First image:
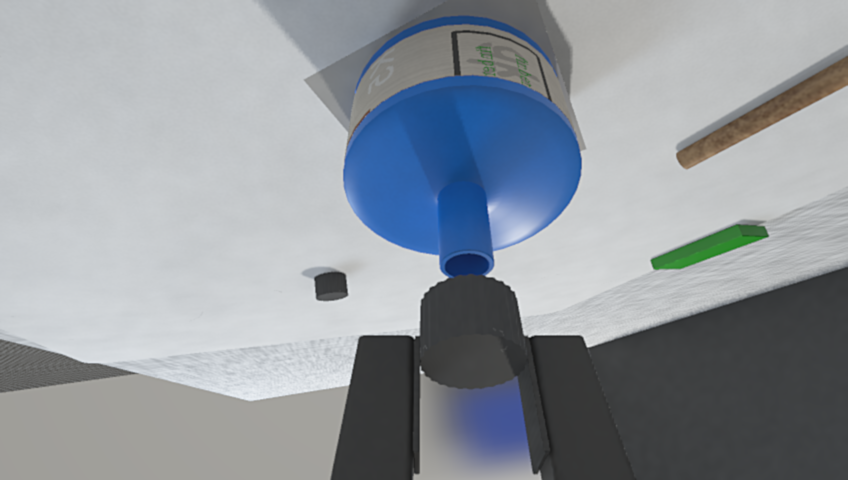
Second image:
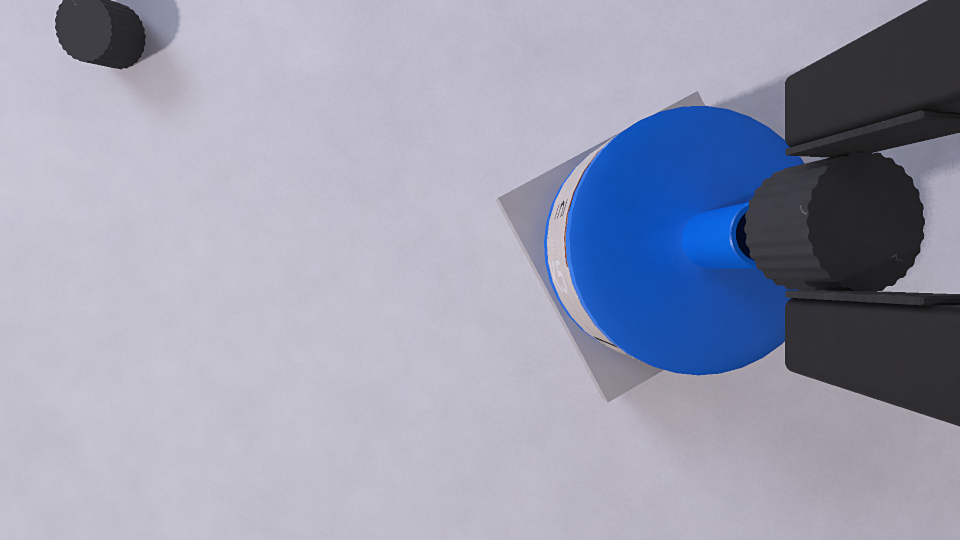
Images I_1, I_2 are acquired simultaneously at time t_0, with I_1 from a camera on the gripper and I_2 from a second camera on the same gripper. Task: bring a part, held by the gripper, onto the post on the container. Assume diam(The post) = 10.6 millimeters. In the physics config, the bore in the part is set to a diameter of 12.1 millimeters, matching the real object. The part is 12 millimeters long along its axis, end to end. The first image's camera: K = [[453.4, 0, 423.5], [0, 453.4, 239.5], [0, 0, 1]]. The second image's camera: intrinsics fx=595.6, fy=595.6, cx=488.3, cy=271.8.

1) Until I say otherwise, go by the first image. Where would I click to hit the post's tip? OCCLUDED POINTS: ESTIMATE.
(466, 266)
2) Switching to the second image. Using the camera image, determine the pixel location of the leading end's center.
(798, 228)
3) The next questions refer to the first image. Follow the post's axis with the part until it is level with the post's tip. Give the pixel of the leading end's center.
(465, 265)
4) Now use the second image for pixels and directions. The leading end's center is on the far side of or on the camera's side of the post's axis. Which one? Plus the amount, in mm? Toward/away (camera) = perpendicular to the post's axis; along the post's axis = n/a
0.3 mm to the far side
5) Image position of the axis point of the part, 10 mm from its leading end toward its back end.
(856, 222)
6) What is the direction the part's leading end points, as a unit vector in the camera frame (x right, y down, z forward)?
[-0.22, 0.00, 0.97]
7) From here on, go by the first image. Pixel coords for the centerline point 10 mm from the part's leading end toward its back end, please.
(472, 355)
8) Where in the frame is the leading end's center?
(468, 305)
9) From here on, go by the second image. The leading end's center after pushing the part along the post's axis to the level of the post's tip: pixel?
(764, 232)
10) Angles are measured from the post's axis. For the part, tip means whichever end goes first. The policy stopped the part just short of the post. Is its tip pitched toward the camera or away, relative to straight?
Its tip is pitched toward the camera.
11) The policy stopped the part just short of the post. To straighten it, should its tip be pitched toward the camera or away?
Its tip should be pitched away from the camera.
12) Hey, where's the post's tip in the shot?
(762, 234)
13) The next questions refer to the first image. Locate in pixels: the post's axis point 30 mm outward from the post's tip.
(479, 430)
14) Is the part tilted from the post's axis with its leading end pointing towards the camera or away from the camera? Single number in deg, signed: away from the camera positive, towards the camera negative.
7.2
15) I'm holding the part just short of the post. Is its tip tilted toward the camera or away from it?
Away from the camera.
